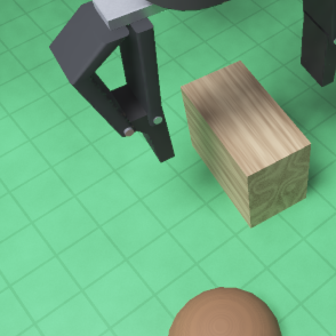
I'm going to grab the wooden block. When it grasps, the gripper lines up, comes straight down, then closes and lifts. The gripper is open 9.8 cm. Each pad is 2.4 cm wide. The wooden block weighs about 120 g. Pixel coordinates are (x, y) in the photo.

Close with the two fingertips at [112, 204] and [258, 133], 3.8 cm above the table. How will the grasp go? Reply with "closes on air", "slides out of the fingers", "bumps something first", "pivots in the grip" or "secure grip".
bumps something first
